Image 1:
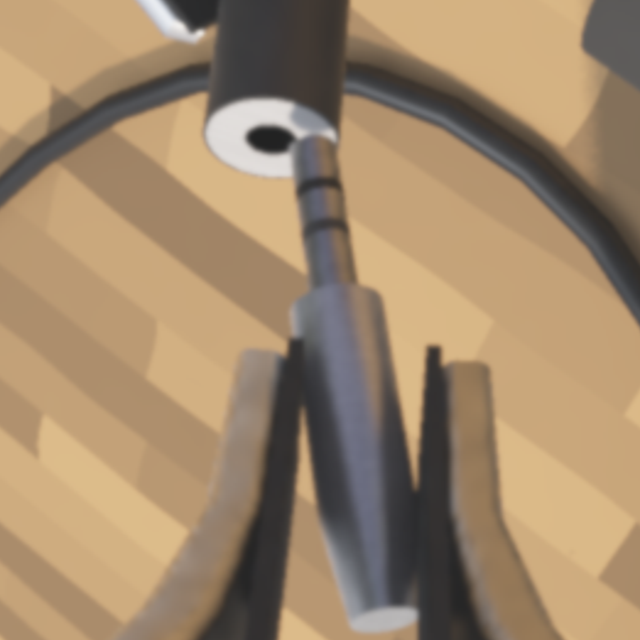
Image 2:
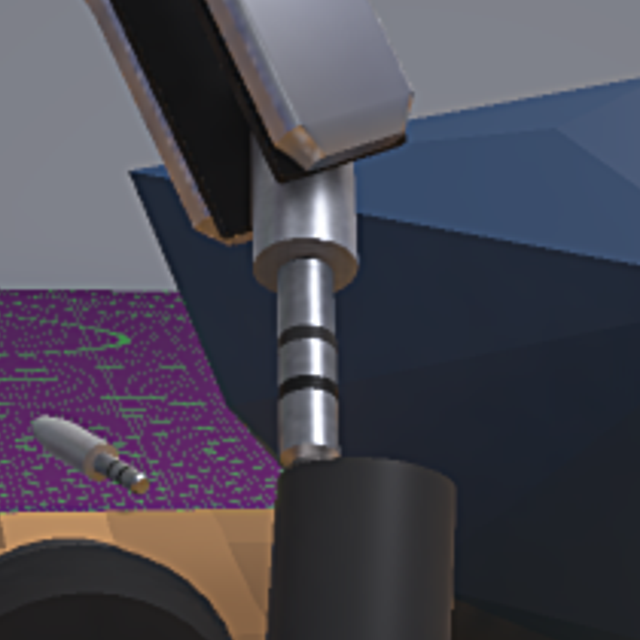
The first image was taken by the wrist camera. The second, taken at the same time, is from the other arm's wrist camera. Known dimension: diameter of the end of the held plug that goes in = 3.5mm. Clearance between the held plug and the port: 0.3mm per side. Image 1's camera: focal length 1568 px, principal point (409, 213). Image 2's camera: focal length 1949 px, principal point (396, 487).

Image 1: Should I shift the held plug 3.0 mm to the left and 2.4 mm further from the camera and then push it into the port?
Not yet. Tilt the held plug's back end 11 deg to the left, pivoting on its leading end. Then make that move, and guide it straight in.
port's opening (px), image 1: (271, 139)
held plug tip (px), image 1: (311, 143)
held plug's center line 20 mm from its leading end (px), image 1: (348, 386)
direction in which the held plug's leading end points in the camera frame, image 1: [-0.16, -0.83, 0.54]
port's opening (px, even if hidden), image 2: (366, 487)
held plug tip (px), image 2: (309, 466)
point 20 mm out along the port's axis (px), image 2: (383, 174)
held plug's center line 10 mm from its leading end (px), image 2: (306, 322)
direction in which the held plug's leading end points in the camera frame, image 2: [0.04, 0.88, -0.47]
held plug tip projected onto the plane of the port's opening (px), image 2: (307, 494)
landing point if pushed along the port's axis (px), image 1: (313, 123)

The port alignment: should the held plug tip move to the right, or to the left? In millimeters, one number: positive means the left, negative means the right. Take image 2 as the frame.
-3.3
